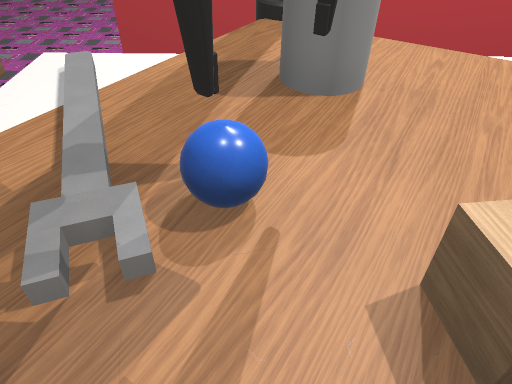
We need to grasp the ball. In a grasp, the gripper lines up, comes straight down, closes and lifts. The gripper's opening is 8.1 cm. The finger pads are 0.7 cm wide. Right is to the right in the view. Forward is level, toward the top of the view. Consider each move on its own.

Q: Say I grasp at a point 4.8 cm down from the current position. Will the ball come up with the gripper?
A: No.

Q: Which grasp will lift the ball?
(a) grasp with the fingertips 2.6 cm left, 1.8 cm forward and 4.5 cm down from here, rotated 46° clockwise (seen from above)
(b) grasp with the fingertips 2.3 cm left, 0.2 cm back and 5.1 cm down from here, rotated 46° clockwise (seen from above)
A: (b)

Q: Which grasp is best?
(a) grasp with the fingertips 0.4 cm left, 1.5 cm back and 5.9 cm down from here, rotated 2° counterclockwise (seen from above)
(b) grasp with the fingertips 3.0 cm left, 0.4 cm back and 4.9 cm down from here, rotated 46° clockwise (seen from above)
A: (b)
